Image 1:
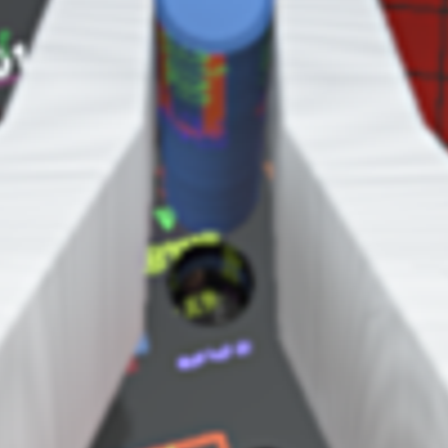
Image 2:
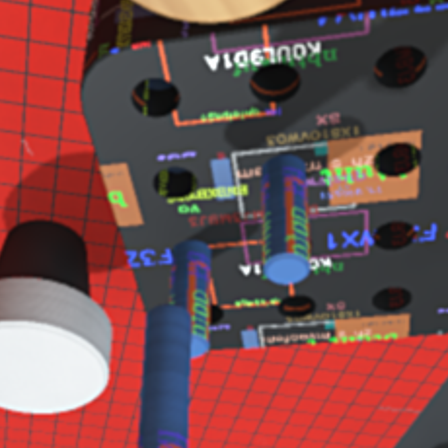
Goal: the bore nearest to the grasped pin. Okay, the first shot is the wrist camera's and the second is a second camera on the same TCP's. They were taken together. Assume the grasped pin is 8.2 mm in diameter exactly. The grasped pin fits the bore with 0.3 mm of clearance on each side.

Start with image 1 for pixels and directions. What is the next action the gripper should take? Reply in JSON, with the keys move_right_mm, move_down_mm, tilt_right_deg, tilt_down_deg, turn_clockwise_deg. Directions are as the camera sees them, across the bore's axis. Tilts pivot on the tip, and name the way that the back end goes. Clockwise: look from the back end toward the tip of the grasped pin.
{"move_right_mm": 0.0, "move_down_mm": 0.1, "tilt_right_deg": 0, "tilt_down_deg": 0, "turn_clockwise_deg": 0}
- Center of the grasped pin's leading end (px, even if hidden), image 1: (212, 190)
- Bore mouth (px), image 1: (210, 282)
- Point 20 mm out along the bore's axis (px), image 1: (211, 228)
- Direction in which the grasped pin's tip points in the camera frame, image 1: [0.01, 0.47, 0.88]
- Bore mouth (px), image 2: (175, 183)
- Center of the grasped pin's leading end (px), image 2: (168, 316)
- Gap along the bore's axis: 32 mm
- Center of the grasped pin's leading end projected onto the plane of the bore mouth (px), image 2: (175, 183)
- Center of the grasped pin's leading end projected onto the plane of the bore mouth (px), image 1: (210, 281)

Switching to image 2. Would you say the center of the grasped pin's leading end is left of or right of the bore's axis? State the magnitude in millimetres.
0 mm
